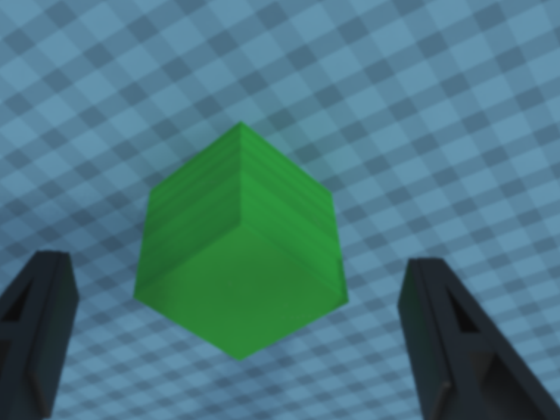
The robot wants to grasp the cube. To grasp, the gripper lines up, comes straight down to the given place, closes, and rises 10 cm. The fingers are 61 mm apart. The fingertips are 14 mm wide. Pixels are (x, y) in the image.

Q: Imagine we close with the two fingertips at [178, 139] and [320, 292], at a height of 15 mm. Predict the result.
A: It's held firmly, and lifts cleanly.
